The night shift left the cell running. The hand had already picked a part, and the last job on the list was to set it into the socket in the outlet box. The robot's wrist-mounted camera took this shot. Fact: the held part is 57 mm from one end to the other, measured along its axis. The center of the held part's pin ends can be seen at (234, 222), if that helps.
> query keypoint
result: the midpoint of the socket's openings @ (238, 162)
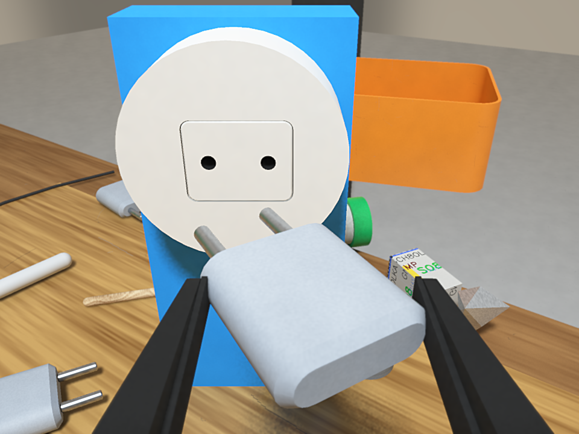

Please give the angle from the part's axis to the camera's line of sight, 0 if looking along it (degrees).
38°

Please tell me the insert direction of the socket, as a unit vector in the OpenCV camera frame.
[0.00, -0.50, 0.87]

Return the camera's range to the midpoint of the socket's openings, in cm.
15.9 cm

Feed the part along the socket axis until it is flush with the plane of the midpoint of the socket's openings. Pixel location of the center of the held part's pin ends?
(243, 175)

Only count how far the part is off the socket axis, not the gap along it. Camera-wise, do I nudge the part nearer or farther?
nearer

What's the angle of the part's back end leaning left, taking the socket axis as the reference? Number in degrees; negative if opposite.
-30
